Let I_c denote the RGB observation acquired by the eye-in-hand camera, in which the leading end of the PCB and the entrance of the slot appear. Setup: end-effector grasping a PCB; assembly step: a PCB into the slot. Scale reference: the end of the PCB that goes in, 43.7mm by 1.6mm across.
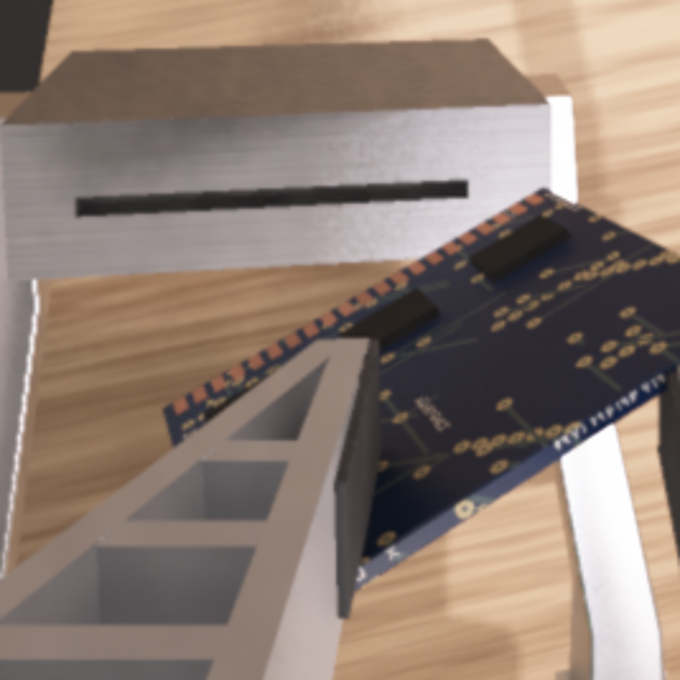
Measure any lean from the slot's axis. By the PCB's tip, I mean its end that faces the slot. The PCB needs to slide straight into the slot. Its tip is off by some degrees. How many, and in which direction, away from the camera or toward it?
3 degrees, away from the camera.

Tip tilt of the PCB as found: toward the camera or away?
As found, the tip is tilted 3° away from the camera.

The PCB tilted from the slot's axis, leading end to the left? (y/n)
Yes

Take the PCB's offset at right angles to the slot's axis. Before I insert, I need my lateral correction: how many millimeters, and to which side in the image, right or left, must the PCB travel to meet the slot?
8.4 mm, left

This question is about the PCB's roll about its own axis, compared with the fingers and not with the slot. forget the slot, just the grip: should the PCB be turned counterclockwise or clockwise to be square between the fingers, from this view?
clockwise

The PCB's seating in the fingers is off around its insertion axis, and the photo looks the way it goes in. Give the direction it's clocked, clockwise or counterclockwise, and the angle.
counterclockwise, 26°

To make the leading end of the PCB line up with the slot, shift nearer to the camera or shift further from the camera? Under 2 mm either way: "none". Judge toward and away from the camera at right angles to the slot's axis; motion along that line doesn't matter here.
Nearer

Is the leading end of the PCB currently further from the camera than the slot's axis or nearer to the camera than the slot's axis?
Further

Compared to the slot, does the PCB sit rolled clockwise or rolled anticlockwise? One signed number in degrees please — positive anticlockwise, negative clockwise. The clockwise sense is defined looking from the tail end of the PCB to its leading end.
+25

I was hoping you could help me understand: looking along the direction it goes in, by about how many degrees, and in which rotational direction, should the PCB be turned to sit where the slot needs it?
25° clockwise
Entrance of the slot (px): (276, 197)
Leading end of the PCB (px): (363, 299)
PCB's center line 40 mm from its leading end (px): (485, 433)
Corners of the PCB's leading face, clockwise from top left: (164, 406), (540, 187), (546, 200), (172, 419)
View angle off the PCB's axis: 20°
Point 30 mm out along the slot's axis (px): (274, 280)

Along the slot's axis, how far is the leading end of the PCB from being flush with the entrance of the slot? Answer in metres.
Can't tell exactly from nearly end-on: about 0.0130 to 0.0300 m. A look from the side would help.
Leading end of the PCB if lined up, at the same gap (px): (275, 253)
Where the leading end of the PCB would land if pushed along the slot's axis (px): (353, 238)
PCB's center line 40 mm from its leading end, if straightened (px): (394, 479)
